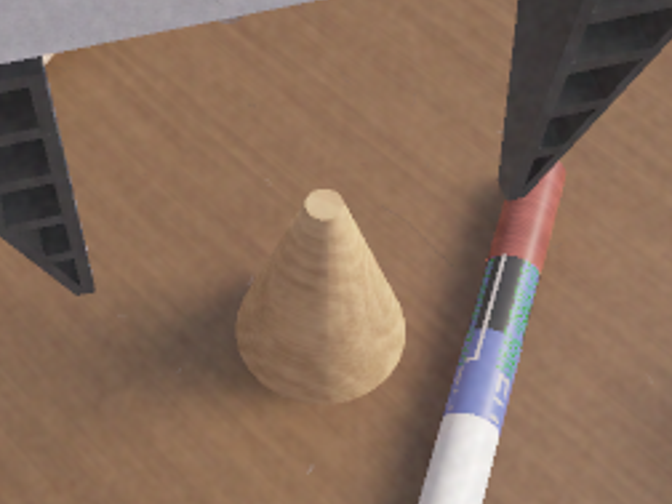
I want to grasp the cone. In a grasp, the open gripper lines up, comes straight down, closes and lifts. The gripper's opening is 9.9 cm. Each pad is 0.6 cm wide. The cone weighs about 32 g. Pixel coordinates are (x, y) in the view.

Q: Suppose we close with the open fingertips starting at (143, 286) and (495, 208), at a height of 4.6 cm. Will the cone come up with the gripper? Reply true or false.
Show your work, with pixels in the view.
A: Way in: clear.
The fingers overlap it by 1.8 cm from their tips.
Width at the pads: 2.0 cm
Once gripped, the pads press on it about 20° from head-on.
Weight: about 32 g
Center of mass: (321, 294), 0.1 cm horizontally from the middle of where it's gripped
The pads can hold that.
Answer: true
